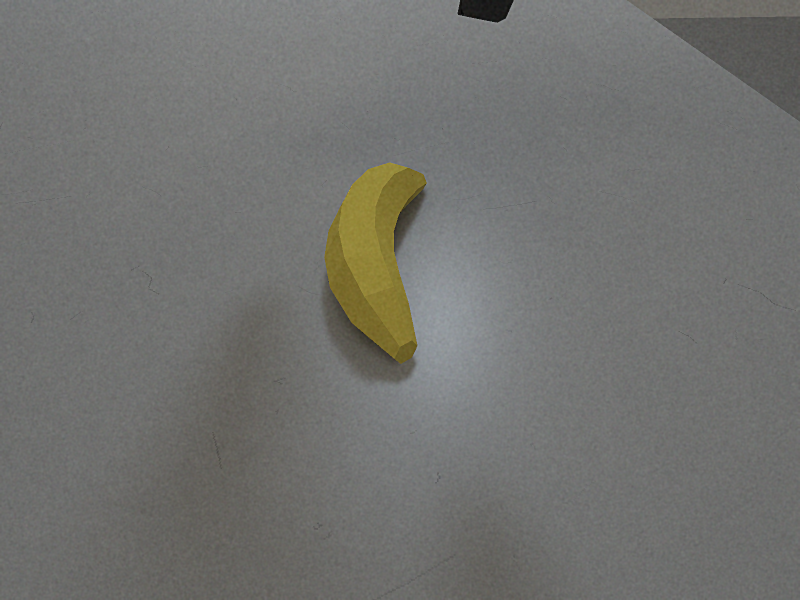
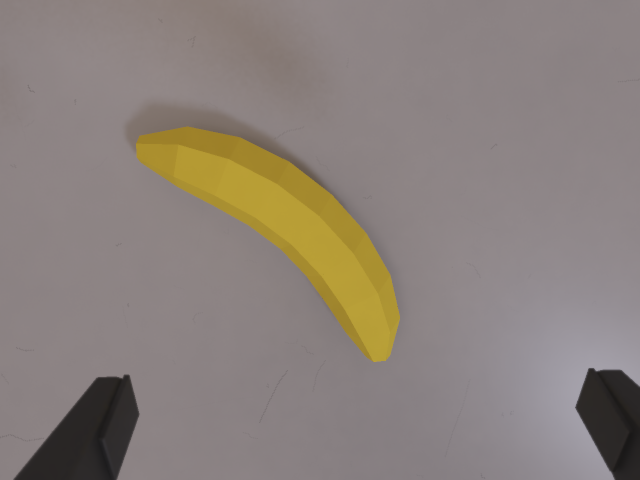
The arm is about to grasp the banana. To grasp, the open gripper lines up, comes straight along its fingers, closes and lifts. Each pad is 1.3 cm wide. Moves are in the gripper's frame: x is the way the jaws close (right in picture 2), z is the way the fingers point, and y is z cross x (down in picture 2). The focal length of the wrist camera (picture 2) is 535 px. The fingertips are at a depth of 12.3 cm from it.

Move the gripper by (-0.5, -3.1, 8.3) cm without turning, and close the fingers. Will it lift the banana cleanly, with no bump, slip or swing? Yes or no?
No
